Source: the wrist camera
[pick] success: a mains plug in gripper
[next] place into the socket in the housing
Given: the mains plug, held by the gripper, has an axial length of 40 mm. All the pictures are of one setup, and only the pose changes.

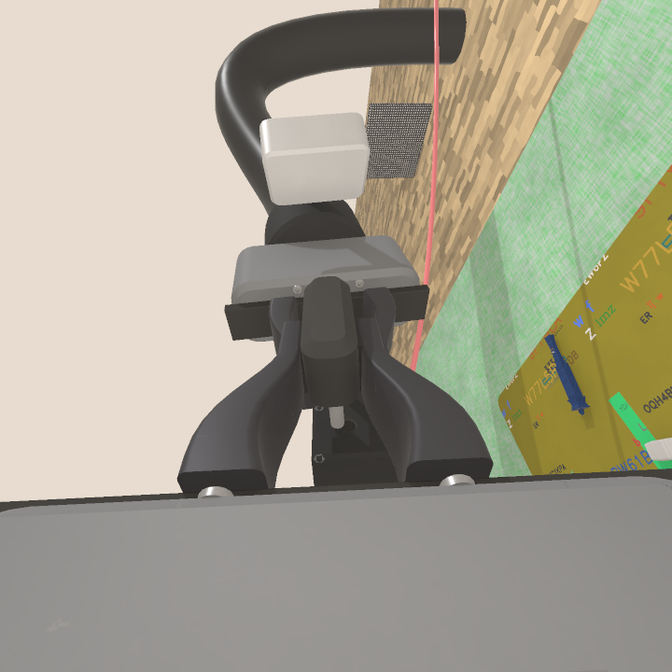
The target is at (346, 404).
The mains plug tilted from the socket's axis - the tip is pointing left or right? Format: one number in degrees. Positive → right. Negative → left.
2
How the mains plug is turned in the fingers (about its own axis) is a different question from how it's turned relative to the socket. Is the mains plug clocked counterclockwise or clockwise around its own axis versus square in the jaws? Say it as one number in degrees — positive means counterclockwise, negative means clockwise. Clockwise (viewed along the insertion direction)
0
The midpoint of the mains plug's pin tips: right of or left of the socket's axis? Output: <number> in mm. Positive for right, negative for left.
-3
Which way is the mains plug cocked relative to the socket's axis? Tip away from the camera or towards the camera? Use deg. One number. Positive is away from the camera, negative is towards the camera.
4
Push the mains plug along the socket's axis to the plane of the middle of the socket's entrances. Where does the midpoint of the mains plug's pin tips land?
(336, 405)

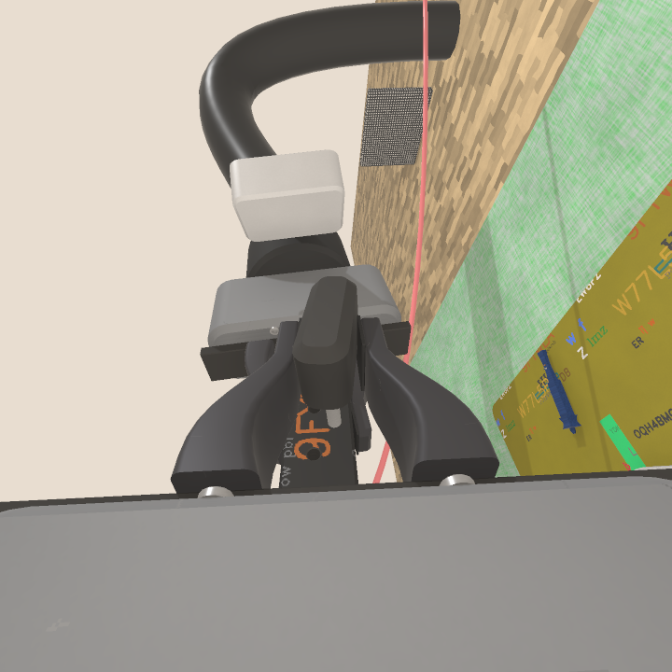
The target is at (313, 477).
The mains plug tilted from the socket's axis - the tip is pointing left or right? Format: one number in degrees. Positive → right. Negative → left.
3
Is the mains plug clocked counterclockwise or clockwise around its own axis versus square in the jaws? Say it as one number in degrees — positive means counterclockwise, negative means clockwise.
-9
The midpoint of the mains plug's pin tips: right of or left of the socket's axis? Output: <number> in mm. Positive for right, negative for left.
11
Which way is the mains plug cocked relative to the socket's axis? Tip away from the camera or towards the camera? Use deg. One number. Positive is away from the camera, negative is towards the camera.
5
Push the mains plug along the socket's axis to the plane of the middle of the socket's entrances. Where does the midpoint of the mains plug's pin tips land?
(340, 436)

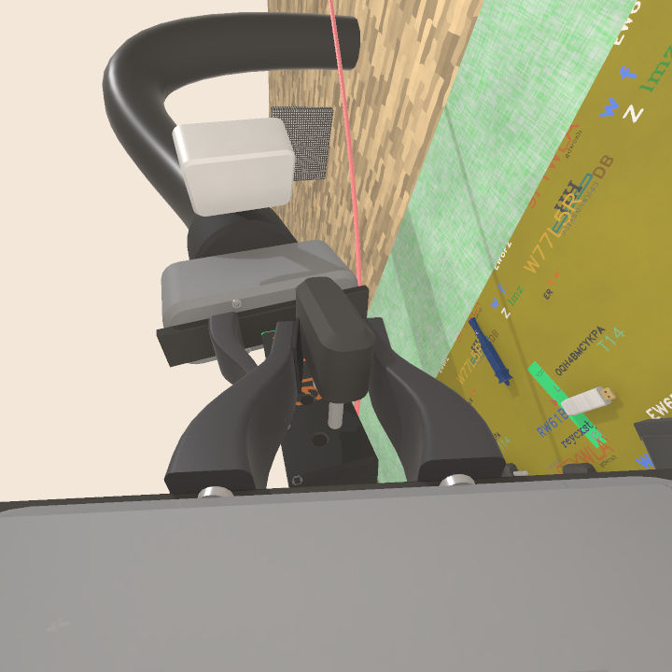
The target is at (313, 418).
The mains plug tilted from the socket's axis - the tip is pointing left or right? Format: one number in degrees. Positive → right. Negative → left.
-5
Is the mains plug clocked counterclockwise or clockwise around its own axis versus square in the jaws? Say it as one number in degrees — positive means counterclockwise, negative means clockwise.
16
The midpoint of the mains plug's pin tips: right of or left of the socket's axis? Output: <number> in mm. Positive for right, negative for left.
5
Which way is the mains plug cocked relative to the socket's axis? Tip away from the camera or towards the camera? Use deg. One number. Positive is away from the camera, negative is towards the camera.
2
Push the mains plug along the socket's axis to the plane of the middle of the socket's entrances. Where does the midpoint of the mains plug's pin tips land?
(326, 410)
